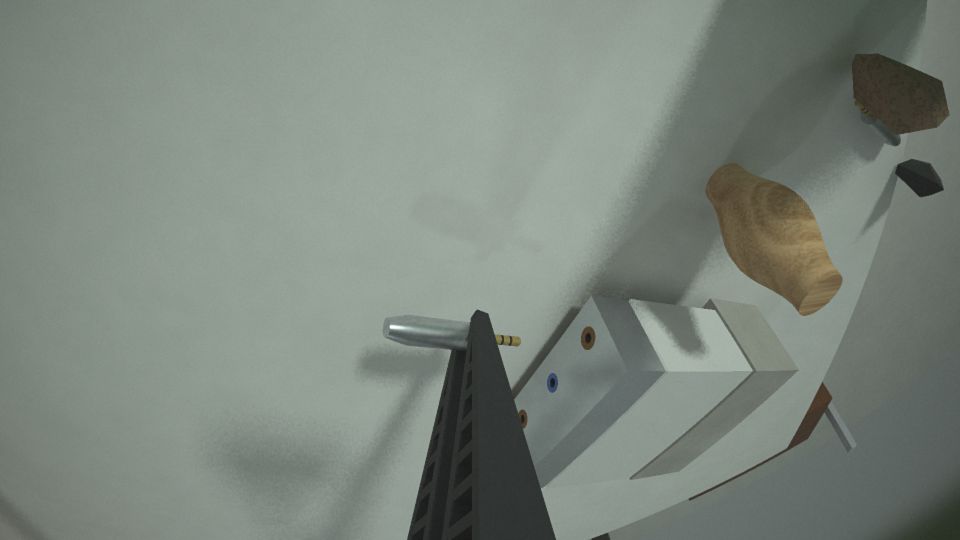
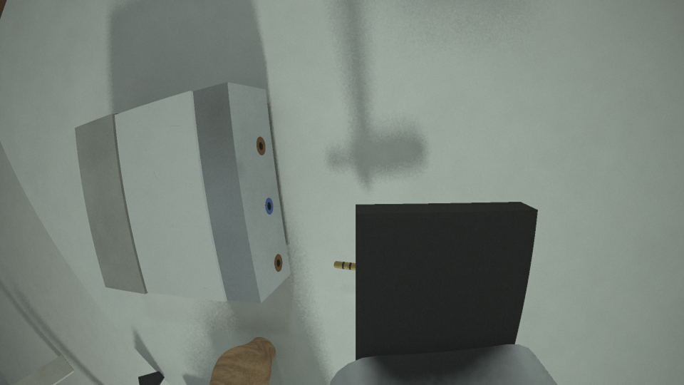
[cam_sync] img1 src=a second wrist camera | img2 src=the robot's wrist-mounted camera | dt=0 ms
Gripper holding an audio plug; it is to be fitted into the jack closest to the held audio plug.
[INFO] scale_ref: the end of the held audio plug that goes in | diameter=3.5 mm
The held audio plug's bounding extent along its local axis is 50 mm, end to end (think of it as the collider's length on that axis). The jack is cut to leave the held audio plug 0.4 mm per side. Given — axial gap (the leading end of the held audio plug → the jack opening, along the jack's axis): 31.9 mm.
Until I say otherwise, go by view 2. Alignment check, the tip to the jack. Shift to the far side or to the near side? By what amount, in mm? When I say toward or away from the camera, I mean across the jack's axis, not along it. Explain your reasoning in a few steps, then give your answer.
View 2: tip at [334, 264], jack at [278, 262]
View 1: tip at [519, 341], jack at [588, 338]
Let g be the gap along the axis, d the offset away from view 2's camera, and s the offset downward in view 2
s ≈ 0.7 mm
In view 2 it looks 26.9 mm out along the axis: 0.89 g + 0.45 d = 26.9
In view 1 it looks 3.1 mm across the axis (down is positive): -0.93 d - 0.36 s = 3.1
Solving: g = 32.0 mm, d = -3.6 mm
Final answer: 3.6 mm to the far side

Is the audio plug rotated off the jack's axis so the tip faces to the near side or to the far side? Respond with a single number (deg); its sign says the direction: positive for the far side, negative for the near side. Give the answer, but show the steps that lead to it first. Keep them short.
If it were straight, the audio plug would be seen about 73° from end-on
It's seen about 71° from end-on
Its tail end leans 73 - 71 = 2° to the near side, so its tip points to the far side
Final answer: 2

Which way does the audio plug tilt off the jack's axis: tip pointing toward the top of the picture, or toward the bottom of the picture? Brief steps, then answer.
Tip at [334, 264]
10 mm back along its center line: [354, 266]
If it were straight, that would be at [354, 264]
The difference has a component of 2.6 px toward the bottom of the picture
At about 2.1 px/mm, that's 2.6 / 2.1 = 1.2 mm
Its tail end leans asin(1.2 / 10) = 7° that way, so its tip points toward the top of the picture
Final answer: up
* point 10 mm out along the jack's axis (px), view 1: [567, 336]
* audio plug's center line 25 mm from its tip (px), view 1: [457, 335]
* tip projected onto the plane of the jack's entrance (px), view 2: [275, 264]
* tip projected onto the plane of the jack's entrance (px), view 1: [590, 346]
